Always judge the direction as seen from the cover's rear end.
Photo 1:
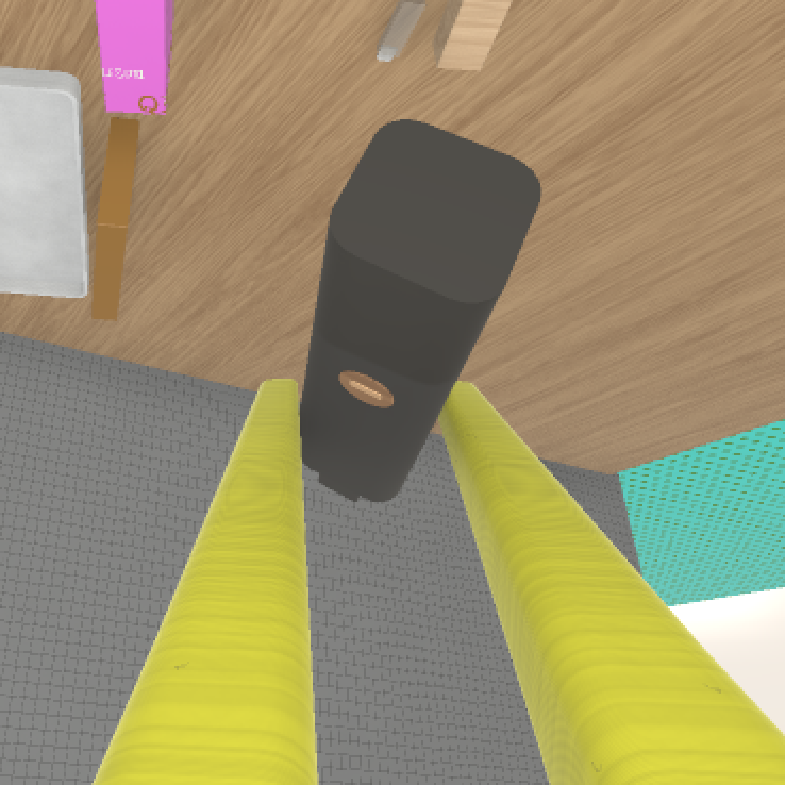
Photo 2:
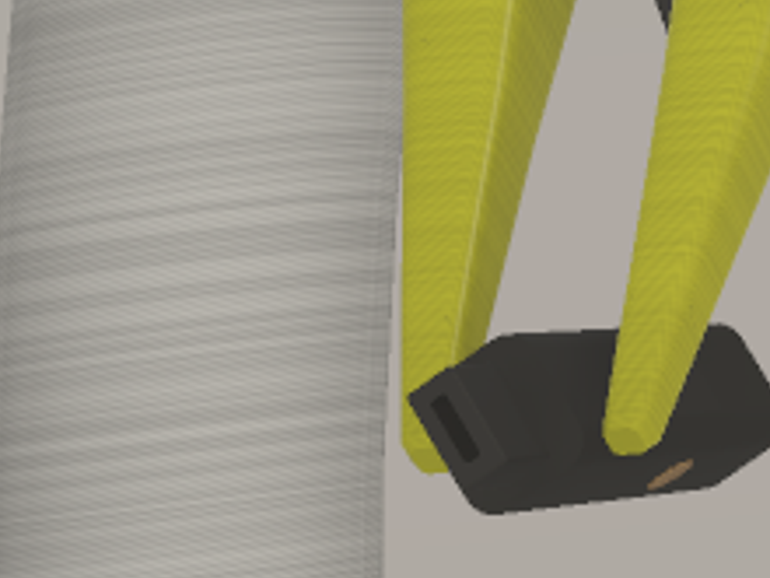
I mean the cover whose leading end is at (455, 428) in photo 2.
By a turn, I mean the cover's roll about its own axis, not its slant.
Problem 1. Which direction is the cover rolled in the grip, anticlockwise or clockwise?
Clockwise
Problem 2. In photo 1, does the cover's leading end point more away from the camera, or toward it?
Away
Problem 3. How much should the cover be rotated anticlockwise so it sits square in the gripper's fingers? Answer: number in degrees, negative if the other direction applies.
27
